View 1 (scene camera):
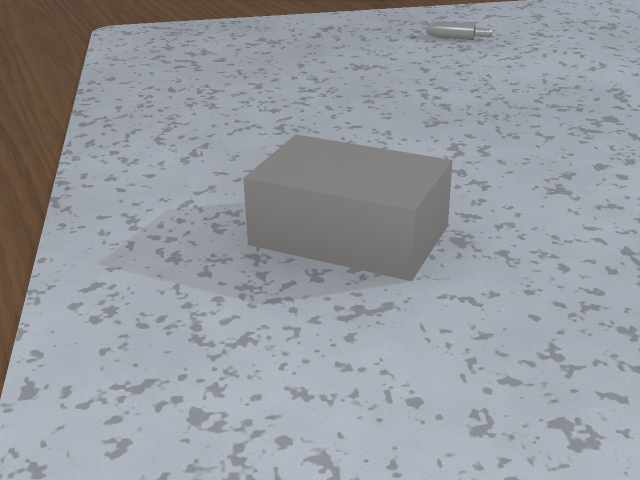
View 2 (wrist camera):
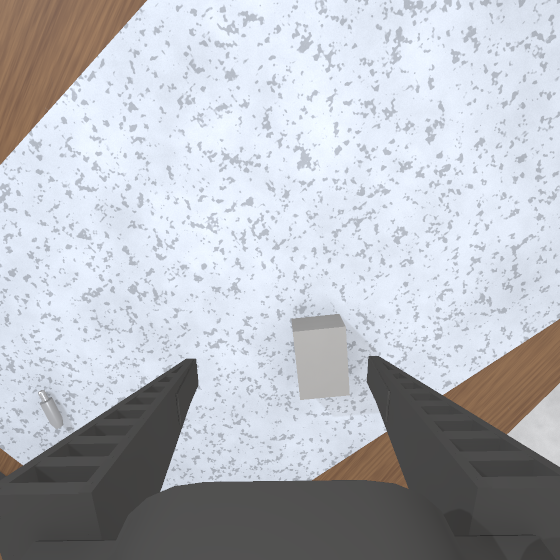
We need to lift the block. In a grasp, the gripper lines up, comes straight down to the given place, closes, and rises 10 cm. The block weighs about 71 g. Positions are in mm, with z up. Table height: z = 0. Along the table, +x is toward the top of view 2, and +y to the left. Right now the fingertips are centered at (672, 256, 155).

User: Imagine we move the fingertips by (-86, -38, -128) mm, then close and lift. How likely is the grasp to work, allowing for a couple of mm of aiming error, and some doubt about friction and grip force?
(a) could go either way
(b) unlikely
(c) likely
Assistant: a

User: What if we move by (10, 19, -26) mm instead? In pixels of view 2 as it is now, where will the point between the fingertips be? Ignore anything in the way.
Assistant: (240, 318)

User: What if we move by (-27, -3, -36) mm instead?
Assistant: (287, 379)

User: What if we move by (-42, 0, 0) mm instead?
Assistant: (282, 459)

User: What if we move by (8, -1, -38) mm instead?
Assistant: (283, 313)
